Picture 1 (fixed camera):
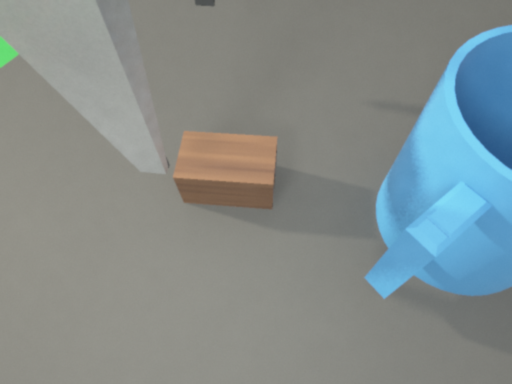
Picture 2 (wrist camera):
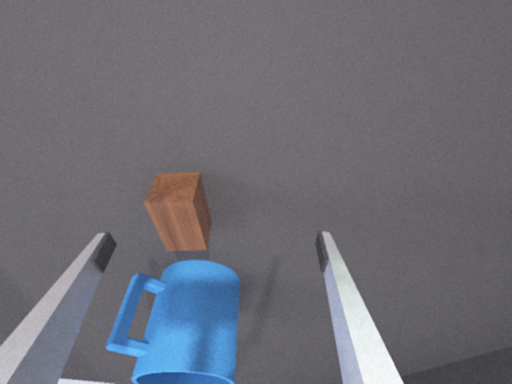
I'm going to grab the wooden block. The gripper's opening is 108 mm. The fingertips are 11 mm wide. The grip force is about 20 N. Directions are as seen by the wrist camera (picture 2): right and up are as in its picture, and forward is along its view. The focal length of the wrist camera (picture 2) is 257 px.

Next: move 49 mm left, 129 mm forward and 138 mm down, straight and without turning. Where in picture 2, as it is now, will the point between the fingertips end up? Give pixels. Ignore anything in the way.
(187, 348)

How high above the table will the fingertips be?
53 mm

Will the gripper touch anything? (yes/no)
yes

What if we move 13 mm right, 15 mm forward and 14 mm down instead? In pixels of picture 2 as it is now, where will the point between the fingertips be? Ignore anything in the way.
(241, 257)

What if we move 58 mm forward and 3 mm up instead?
(227, 220)

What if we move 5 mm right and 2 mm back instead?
(223, 237)

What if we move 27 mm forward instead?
(221, 229)

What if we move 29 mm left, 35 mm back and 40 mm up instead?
(125, 151)

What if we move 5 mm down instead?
(214, 247)

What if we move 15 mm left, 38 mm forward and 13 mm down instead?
(201, 247)
